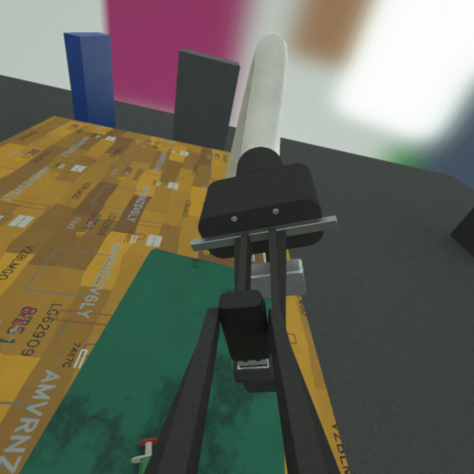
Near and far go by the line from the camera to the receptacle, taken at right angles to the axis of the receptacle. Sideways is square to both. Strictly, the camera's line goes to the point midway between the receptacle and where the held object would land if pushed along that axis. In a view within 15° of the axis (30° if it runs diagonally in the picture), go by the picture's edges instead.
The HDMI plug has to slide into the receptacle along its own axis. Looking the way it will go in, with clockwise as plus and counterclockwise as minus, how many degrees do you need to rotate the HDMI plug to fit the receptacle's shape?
+5°
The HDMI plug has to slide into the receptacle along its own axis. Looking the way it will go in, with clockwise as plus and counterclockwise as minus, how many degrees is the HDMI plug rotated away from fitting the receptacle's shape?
-5°
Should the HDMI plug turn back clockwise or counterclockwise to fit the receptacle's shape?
clockwise
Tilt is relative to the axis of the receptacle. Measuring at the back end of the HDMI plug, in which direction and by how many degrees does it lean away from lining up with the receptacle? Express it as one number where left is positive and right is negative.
-7°
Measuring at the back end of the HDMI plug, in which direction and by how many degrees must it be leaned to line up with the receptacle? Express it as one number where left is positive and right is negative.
+7°
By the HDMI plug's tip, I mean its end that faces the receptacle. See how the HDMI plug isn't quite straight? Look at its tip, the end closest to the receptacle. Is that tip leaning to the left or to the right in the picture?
Left
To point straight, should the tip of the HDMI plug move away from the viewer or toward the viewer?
toward
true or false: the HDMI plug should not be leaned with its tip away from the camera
true
